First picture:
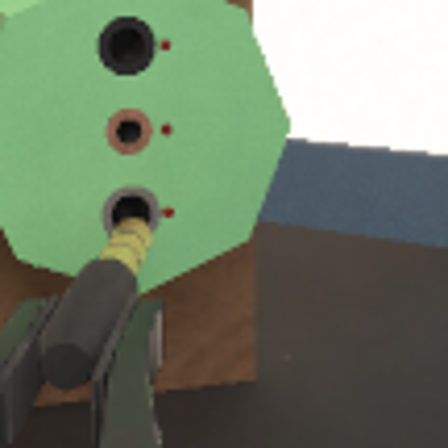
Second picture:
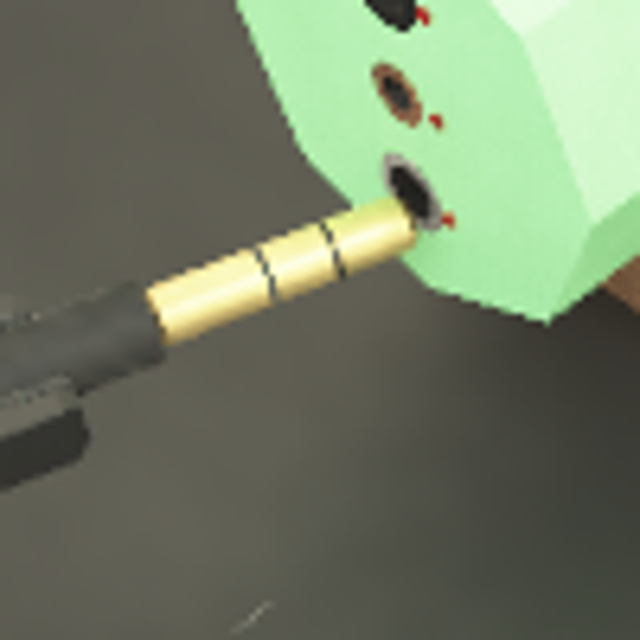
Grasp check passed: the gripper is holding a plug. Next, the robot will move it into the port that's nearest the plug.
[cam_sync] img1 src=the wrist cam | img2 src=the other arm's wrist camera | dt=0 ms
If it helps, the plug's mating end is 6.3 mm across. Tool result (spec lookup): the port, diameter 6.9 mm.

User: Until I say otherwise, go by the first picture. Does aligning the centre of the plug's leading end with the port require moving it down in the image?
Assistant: No

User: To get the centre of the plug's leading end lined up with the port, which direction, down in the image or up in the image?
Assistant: Up

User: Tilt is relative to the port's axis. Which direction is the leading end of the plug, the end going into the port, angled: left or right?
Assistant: right

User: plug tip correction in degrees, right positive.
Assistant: -19

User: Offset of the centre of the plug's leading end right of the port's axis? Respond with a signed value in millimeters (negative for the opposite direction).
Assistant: 0

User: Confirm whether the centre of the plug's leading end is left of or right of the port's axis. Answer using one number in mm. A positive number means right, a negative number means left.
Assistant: 0

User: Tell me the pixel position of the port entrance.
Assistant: (131, 215)

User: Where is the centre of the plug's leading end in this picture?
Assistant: (133, 235)

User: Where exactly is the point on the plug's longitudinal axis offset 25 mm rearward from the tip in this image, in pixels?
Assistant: (111, 278)

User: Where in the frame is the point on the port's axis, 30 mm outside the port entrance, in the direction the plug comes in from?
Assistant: (170, 259)

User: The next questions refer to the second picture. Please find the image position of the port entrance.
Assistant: (411, 192)

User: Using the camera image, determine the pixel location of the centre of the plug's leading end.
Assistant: (409, 219)

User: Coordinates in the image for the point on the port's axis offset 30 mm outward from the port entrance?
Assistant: (194, 345)

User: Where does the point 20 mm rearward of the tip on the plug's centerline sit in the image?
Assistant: (237, 286)

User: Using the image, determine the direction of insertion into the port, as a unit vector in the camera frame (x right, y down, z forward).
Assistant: [0.70, -0.55, 0.45]

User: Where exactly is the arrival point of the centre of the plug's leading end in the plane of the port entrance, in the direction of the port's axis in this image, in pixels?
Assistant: (415, 215)

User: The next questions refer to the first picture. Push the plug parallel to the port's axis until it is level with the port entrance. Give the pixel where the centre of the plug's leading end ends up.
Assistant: (132, 234)

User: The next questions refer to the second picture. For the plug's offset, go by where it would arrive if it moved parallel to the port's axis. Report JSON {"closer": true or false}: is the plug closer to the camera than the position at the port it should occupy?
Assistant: {"closer": false}

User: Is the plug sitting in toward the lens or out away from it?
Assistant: out

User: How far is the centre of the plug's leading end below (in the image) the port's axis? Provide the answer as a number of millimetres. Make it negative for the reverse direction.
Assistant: 2

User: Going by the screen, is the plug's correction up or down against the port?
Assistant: The correction is up on the screen.
